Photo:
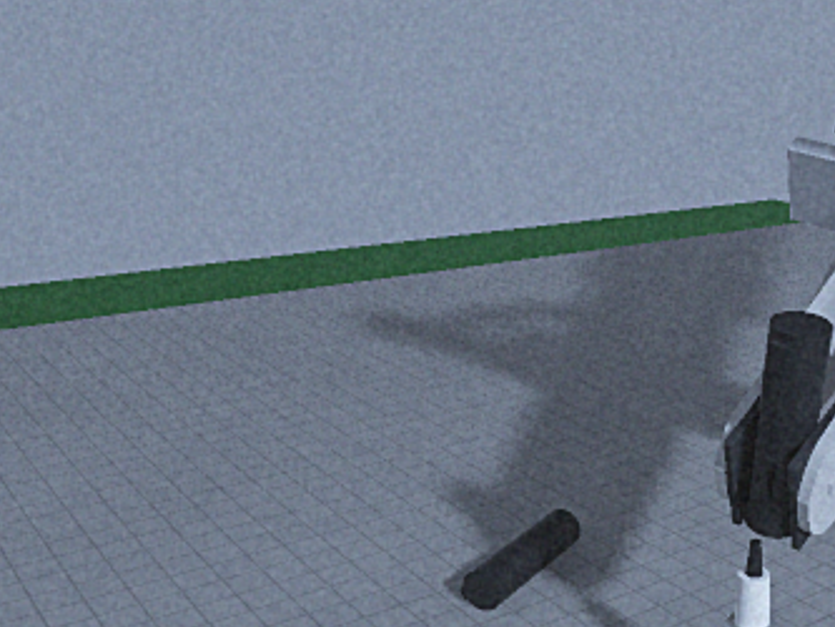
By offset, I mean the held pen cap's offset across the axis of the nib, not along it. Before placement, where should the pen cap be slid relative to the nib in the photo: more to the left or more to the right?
It should be slid more to the left.

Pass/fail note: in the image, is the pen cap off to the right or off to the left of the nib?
Off to the right

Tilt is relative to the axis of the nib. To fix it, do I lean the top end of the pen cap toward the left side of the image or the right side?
Left side

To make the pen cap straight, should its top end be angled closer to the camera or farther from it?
It should be angled farther from the camera.
